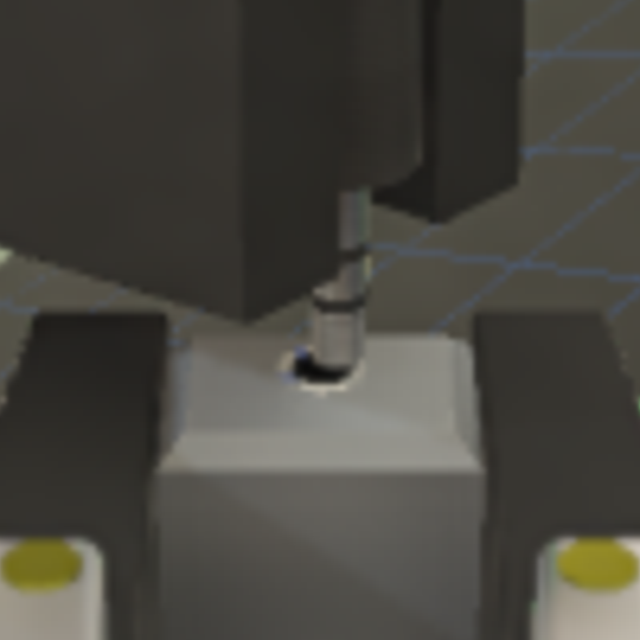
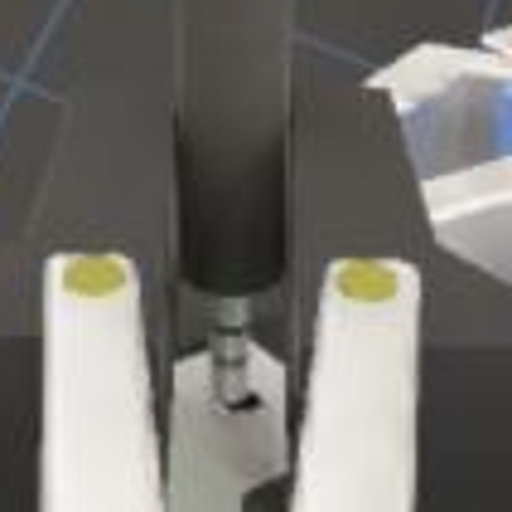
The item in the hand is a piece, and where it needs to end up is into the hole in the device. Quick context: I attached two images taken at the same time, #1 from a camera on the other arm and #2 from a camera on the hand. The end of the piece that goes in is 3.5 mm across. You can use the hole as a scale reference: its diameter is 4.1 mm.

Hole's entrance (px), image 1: [322, 368]
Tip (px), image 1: [338, 361]
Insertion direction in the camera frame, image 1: [0.00, 0.87, 0.48]
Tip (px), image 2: [228, 395]
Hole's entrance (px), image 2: [240, 400]
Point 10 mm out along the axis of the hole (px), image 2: [249, 307]
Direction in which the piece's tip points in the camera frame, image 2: [0.00, 0.91, 0.42]
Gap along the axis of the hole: 0.2 mm
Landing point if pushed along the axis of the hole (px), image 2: [228, 397]
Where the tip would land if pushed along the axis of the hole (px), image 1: [338, 364]
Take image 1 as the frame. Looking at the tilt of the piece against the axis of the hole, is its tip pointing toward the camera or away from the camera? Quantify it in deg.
Can't tell exactly from this view: probably between 21 degrees toward and 9 degrees away. I'd look again from closer, or from another side.
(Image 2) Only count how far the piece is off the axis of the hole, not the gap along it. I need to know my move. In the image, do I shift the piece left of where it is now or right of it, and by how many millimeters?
Right of it, 1.1 mm
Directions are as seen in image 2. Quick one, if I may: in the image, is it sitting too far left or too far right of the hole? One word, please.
left
